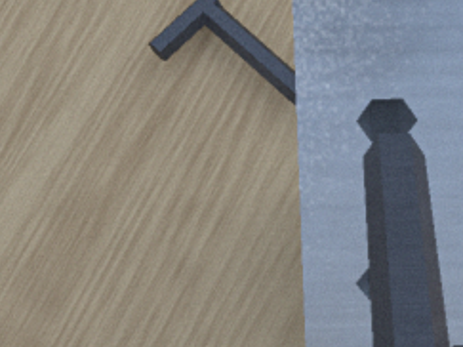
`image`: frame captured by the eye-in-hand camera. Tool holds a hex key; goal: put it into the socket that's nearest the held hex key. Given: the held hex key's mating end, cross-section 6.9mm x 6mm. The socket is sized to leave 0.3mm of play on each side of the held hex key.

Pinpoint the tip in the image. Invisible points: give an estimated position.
[393, 153]

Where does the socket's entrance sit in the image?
[386, 120]

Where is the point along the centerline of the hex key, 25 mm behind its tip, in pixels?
[407, 304]

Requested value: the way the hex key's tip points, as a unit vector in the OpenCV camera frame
[-0.02, -0.59, 0.81]

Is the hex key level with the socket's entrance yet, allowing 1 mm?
no

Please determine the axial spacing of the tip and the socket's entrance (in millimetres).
12.8 mm

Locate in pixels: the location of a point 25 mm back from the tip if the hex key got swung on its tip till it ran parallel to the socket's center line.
[407, 316]

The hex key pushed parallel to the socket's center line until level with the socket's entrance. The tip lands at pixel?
[388, 88]

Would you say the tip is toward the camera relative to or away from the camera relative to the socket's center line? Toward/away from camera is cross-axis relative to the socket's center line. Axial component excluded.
toward

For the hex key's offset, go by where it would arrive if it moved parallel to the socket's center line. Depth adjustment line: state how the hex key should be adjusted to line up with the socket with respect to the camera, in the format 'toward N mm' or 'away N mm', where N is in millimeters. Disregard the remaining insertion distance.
away 4.8 mm

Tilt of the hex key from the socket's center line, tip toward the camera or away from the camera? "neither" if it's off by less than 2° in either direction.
away
